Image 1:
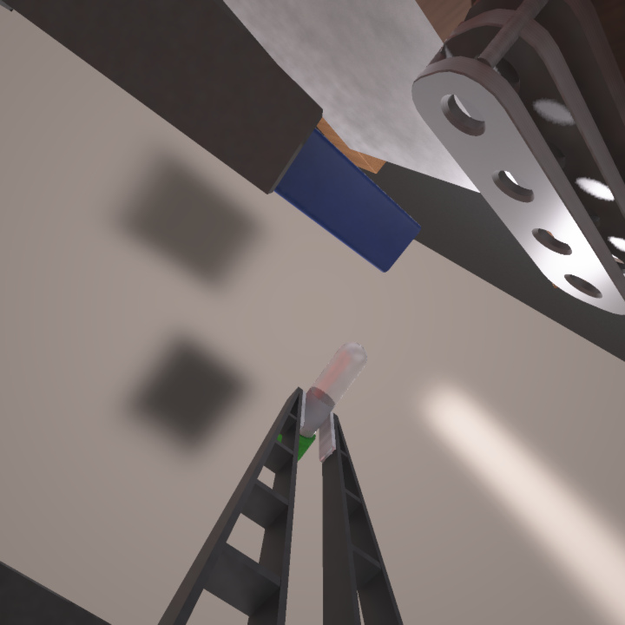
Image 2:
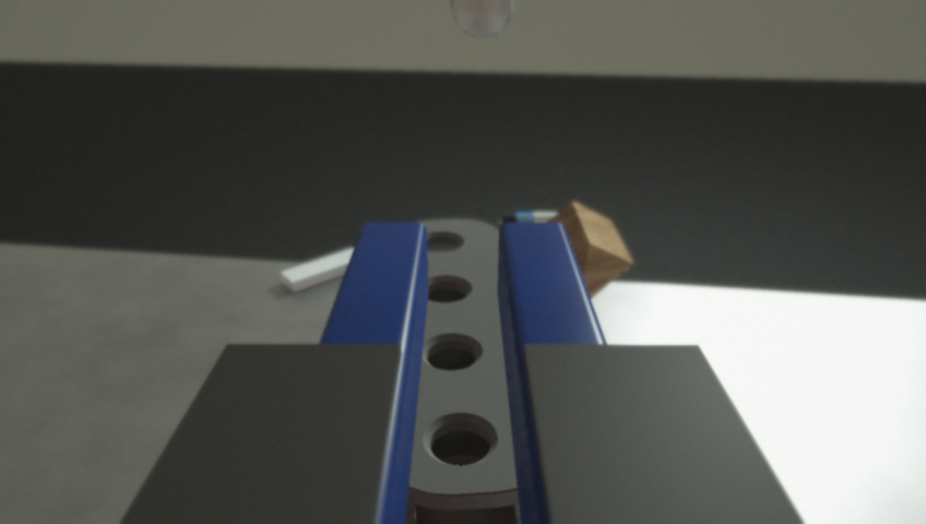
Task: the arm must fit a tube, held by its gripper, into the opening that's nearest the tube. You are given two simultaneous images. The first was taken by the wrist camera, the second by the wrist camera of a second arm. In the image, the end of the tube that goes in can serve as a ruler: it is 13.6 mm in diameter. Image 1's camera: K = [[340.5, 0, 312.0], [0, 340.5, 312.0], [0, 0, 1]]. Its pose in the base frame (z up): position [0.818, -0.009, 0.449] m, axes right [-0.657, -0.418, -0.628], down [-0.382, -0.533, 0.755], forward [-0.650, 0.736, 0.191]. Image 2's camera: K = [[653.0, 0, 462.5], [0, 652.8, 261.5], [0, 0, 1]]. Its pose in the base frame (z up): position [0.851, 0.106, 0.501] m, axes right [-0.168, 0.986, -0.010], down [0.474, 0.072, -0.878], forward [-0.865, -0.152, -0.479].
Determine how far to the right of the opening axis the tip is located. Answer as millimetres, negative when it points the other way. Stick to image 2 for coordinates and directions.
9
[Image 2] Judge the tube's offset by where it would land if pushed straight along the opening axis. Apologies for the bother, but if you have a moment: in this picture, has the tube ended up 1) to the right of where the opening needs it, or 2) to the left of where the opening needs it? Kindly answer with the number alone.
1
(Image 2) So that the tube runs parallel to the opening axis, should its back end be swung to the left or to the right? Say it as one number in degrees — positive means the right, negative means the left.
5.9
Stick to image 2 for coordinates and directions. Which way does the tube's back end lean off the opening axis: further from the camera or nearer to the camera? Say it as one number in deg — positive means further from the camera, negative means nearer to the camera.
1.7
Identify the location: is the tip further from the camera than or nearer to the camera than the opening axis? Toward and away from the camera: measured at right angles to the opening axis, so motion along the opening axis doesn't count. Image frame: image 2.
Further
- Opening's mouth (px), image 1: x=512, y=186
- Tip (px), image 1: x=360, y=345
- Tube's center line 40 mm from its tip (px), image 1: x=308, y=415
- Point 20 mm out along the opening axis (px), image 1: x=473, y=230
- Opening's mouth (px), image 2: x=451, y=351
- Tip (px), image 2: x=485, y=37
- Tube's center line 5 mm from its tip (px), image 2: x=483, y=13
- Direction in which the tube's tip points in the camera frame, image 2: [0.11, 0.89, 0.45]
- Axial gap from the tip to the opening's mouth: 83 mm
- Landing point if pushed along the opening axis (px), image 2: x=483, y=342
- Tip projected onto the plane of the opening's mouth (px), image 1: x=498, y=190
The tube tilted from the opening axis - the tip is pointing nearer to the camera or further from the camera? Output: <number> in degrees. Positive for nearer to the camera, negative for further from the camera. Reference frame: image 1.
-3.3
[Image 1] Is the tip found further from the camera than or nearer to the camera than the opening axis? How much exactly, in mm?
Further, 9 mm
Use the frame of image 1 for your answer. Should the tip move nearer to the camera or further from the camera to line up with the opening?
Nearer
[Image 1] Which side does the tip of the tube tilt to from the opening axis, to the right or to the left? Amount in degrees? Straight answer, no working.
Left, 5.2 degrees
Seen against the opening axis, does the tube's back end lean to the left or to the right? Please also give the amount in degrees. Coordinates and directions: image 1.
Right, 5.2 degrees
